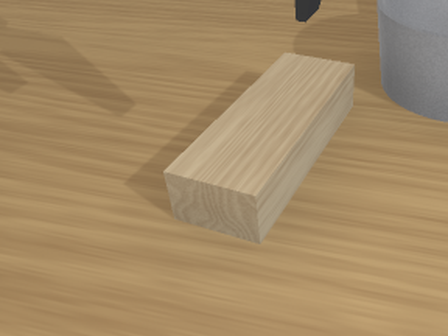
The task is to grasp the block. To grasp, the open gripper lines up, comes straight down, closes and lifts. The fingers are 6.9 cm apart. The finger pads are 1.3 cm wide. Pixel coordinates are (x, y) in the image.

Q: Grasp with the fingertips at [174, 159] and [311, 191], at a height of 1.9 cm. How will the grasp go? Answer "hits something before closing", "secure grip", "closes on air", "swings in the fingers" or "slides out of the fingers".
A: secure grip
